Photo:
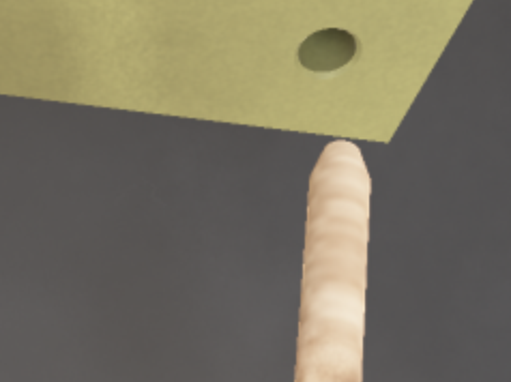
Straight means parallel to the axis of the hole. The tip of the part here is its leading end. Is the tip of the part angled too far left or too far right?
Too far right
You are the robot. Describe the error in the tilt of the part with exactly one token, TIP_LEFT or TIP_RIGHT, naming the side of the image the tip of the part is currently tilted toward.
TIP_RIGHT
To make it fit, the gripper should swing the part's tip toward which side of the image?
Left
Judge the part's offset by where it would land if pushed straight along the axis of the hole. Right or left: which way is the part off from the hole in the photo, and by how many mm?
Left, 1 mm
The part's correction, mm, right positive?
1 mm
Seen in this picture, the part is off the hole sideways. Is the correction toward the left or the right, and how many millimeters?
Toward the right, 1 mm
